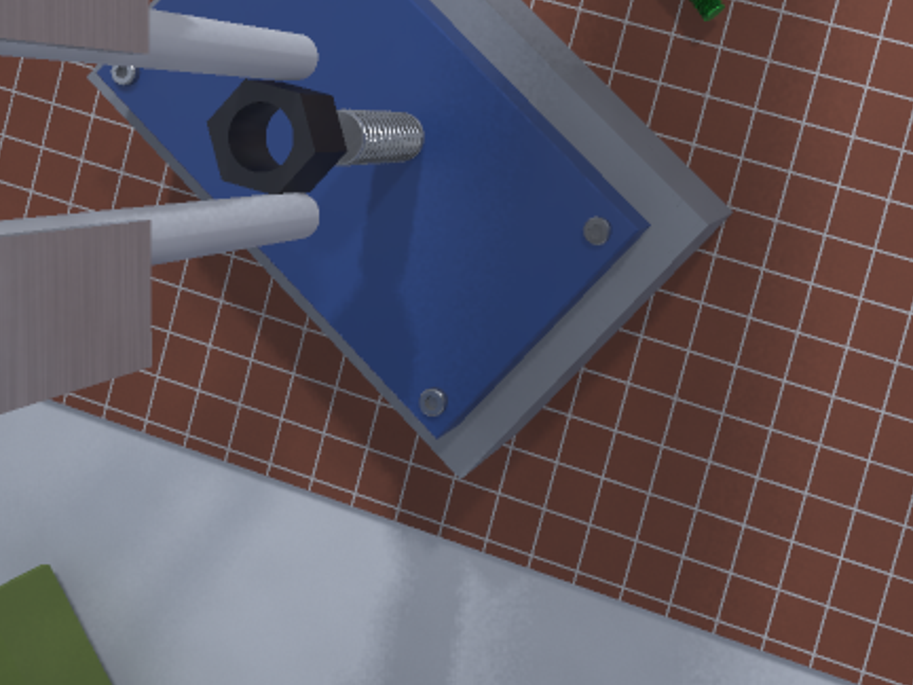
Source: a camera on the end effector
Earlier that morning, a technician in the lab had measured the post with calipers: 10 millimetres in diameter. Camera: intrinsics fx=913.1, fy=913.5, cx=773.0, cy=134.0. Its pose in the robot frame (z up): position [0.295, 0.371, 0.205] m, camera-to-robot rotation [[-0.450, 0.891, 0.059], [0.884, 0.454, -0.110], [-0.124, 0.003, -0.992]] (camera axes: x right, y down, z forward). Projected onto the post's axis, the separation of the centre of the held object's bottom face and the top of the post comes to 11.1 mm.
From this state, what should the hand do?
It's lined up and straight, so guide it straight on.
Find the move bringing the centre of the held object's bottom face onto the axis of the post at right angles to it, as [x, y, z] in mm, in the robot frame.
[0.2, 0.1, 0.0]
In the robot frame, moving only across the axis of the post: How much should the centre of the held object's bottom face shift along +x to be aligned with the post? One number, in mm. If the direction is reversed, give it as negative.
+0.2
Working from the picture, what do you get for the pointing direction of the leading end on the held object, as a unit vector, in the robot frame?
[0.00, 0.00, -1.00]
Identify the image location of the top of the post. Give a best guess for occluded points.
(338, 137)
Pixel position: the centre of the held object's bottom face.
(296, 136)
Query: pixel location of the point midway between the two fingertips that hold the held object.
(293, 136)
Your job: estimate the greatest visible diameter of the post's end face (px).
55 px
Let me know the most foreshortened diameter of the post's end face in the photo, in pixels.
51 px
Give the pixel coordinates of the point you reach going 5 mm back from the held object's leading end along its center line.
(275, 137)
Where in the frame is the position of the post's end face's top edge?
(337, 109)
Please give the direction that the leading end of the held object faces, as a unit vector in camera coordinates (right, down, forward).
[0.13, -0.01, 0.99]
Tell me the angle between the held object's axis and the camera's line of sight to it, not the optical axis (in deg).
35°
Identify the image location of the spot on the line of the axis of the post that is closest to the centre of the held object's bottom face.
(296, 138)
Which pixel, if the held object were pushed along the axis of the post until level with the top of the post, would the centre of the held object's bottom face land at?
(337, 136)
